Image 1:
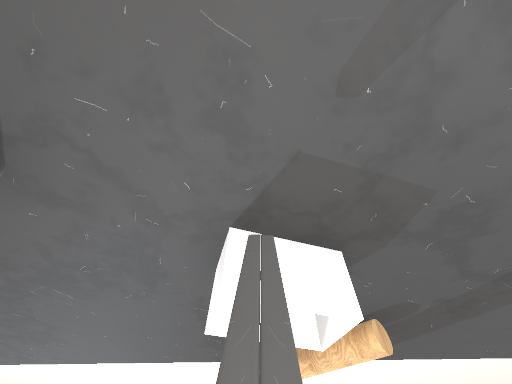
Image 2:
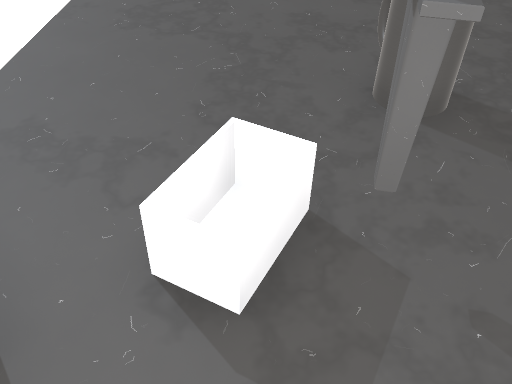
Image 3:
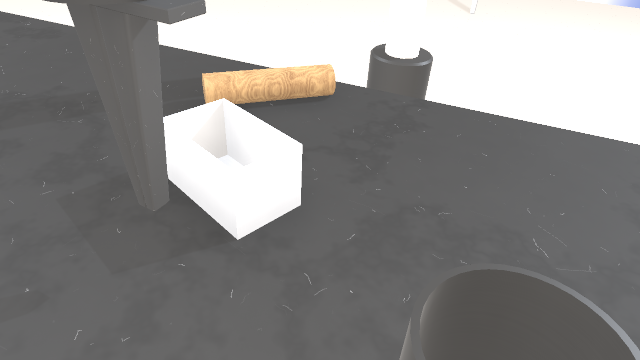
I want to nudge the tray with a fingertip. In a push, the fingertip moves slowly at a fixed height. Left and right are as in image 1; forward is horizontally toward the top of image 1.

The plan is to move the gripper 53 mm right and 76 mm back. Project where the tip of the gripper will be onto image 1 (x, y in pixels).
(332, 311)

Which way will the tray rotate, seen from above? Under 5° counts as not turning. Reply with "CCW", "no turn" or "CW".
CW

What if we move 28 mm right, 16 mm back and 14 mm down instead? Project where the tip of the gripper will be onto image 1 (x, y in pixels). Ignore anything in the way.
(306, 241)

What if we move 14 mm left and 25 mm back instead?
(237, 268)
